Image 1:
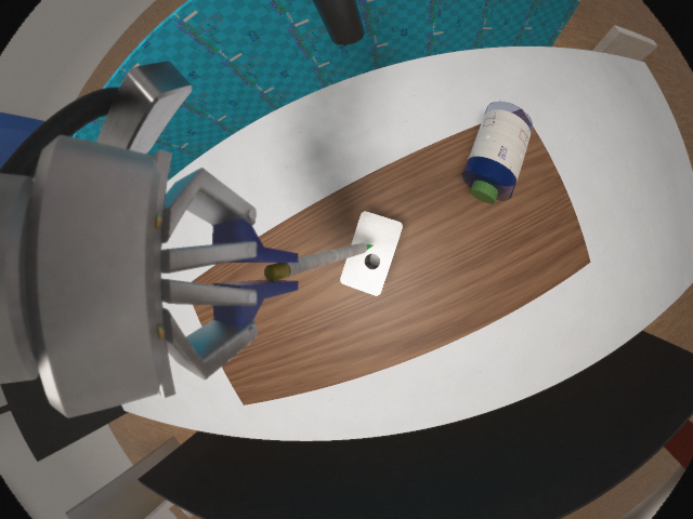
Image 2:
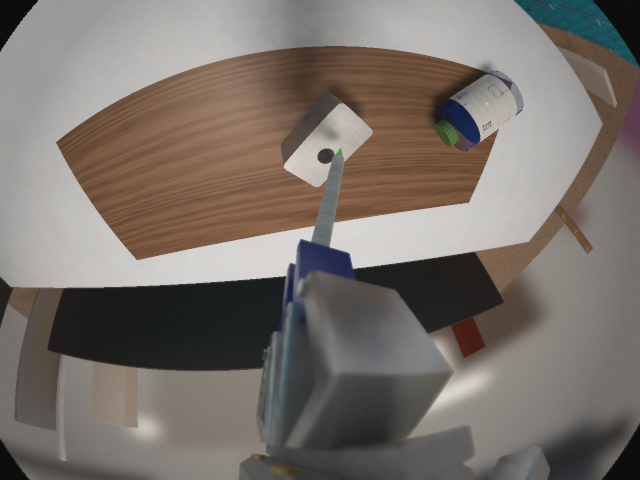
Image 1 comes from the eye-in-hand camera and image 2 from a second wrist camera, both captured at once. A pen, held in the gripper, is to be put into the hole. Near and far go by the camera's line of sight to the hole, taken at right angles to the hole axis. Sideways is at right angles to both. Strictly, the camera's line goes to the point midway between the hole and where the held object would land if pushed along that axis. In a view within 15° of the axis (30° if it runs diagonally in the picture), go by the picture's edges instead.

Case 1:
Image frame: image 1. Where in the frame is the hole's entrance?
[372, 261]
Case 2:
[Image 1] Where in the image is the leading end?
[372, 245]
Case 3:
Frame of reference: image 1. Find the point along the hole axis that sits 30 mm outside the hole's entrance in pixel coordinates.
[368, 263]
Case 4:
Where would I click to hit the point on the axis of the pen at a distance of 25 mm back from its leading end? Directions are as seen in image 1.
[360, 248]
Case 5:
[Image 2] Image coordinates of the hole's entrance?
[326, 156]
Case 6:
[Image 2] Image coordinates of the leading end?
[340, 148]
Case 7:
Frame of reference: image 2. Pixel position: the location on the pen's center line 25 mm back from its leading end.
[337, 162]
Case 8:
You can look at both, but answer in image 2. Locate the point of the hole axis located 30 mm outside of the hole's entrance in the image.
[334, 173]
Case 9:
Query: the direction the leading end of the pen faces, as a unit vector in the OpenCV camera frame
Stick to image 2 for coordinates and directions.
[0.17, -0.74, 0.65]
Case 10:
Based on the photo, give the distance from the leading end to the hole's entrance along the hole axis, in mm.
14.5
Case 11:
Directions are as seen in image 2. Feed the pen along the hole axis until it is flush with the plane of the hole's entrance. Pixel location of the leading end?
[336, 141]
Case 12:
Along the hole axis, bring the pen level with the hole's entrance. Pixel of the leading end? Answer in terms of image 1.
[374, 245]
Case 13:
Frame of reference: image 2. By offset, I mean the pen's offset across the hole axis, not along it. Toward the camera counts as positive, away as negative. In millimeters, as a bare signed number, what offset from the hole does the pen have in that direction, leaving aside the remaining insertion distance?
8.4
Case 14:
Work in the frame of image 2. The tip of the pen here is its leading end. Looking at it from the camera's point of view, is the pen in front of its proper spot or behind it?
front
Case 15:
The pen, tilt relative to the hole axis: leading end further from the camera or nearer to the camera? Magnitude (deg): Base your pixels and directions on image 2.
11° further
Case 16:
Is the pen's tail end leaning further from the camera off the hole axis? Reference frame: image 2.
no
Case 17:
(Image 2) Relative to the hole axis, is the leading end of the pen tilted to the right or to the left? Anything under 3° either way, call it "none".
right
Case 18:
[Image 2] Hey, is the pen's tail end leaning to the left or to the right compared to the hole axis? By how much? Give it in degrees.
18° left
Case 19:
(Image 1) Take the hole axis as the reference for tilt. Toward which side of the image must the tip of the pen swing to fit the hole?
Left
